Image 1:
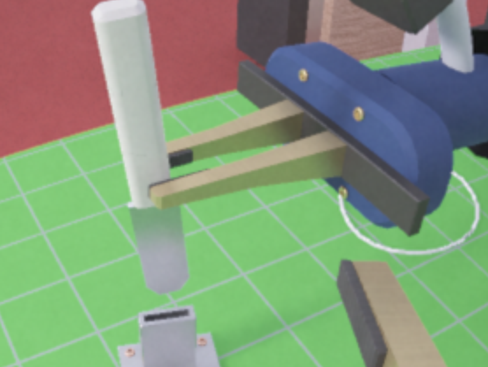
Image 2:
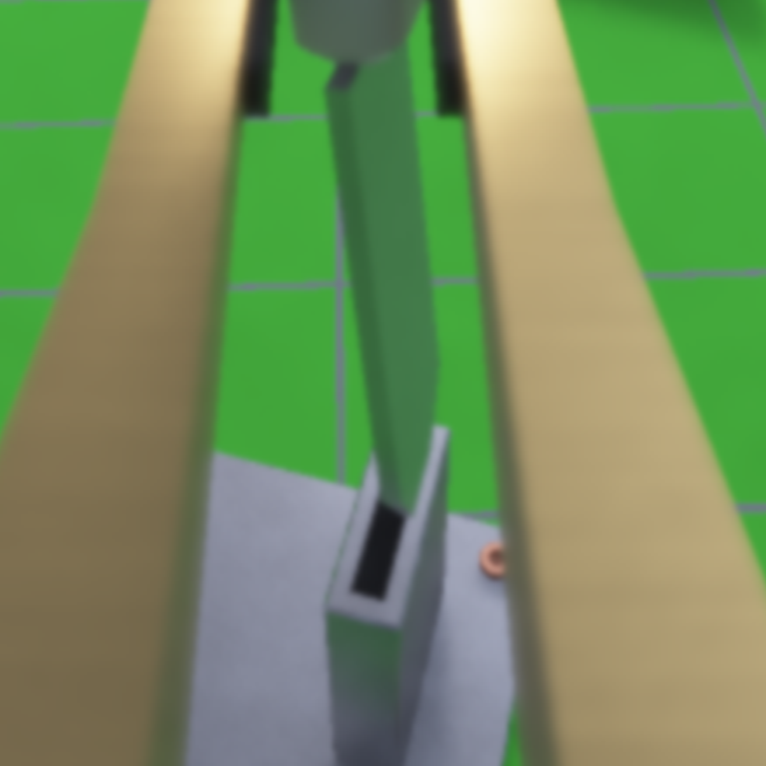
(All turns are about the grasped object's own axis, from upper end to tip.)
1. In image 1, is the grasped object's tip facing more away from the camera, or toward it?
away
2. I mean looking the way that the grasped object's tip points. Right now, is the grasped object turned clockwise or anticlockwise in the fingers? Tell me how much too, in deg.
clockwise, 15.6°
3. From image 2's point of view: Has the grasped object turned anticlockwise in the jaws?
no
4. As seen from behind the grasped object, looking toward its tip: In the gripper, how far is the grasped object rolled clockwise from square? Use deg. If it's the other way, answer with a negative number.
15.6
